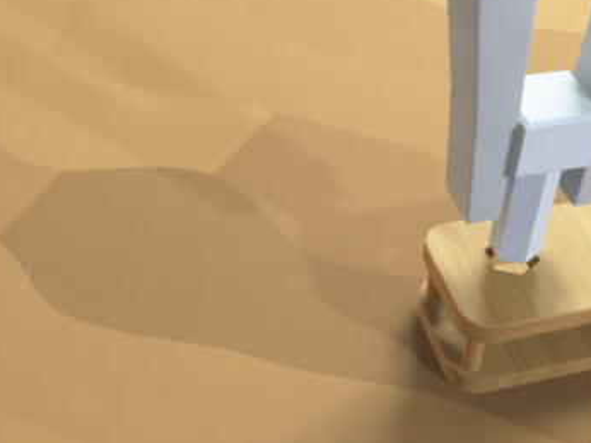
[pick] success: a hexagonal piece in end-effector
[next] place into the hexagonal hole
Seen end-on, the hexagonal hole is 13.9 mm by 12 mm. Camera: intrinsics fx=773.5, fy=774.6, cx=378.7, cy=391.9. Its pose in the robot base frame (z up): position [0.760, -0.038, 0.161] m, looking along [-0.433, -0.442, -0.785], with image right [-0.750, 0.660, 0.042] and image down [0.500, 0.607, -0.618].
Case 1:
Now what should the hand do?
It's lined up and straight, so guide it straight in.
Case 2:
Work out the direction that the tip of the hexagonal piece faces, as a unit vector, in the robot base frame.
[0.00, 0.00, -1.00]
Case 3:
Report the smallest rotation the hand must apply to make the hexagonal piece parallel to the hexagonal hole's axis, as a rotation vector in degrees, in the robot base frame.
[0, 0, 0]
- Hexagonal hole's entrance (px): (512, 255)
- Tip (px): (513, 248)
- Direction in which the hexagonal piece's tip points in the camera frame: [-0.04, 0.62, 0.79]
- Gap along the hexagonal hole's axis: 2.3 mm
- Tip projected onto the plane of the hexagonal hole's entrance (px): (512, 255)
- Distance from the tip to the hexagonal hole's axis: 0.1 mm
